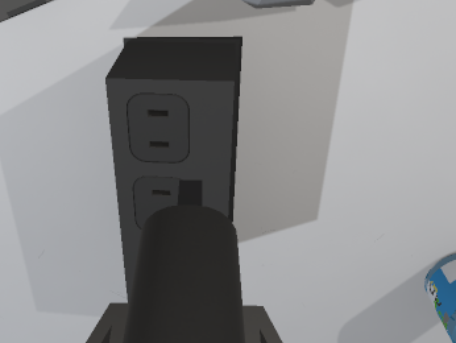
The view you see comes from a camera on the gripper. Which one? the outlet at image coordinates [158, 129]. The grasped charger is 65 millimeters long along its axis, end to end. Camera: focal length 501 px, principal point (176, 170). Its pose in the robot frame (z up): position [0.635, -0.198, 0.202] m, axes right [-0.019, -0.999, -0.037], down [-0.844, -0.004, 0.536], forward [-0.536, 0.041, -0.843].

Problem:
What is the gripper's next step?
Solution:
Tilt the grasped charger's tail end 3.5 degrees left, pivoting on its leading end. Shift the grasped charger 14.8 mm left and 5.3 mm to the far side. Then push it straight in.
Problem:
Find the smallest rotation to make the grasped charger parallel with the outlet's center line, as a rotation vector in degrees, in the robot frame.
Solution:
[-3, 1, 0]
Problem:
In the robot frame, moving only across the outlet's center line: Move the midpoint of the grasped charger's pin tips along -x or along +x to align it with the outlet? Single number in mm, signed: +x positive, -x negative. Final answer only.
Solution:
-2.1
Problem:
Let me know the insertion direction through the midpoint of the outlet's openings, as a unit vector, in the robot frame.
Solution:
[0.00, -0.07, -1.00]
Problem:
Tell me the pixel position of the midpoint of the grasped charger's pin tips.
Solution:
(191, 200)
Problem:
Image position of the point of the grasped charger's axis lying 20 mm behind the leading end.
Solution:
(189, 248)
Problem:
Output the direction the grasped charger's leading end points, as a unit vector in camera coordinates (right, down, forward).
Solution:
[0.05, -0.55, 0.83]
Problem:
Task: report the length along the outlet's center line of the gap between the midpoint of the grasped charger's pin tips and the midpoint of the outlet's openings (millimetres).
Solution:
45.2
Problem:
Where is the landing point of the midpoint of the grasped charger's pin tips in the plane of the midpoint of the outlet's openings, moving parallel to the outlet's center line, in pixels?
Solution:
(201, 125)
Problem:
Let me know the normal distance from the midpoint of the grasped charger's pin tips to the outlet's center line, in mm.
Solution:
15.7
